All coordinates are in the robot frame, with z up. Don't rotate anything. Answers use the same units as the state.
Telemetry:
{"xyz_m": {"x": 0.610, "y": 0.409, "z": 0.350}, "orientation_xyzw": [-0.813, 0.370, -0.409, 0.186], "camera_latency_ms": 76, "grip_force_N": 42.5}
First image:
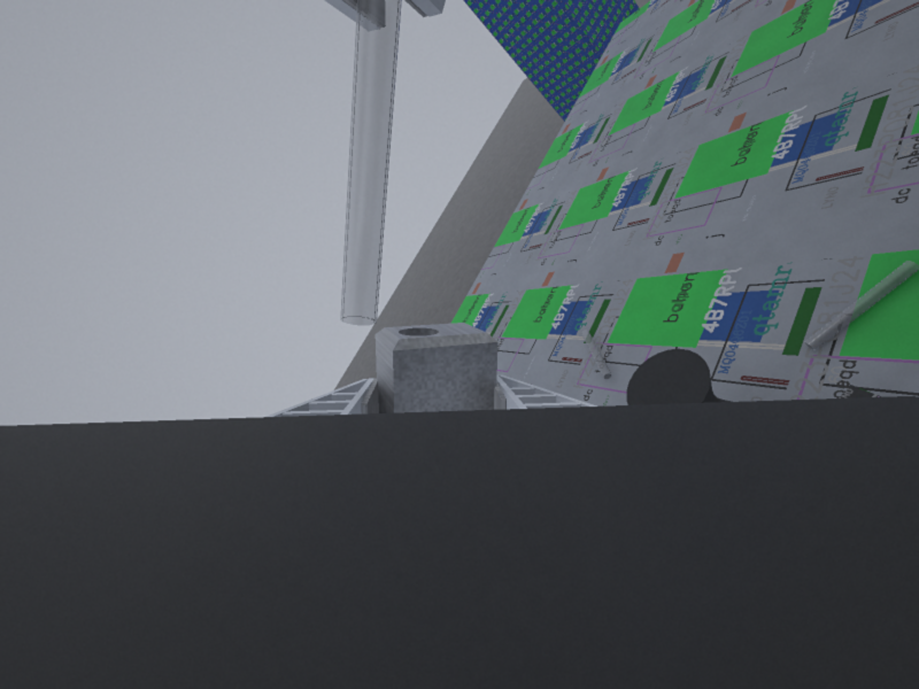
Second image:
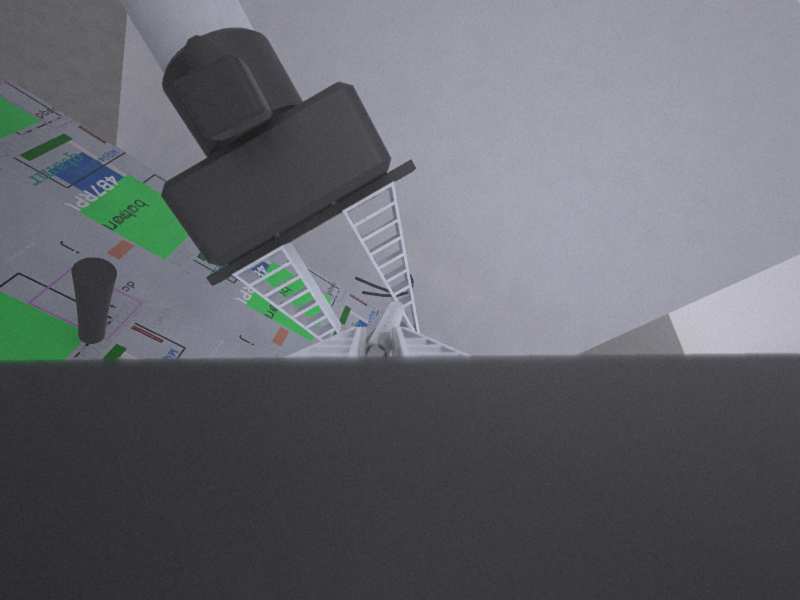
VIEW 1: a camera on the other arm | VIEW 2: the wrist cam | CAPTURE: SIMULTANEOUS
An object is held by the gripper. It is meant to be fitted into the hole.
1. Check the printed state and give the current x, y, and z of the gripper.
{"x": 0.610, "y": 0.409, "z": 0.350}
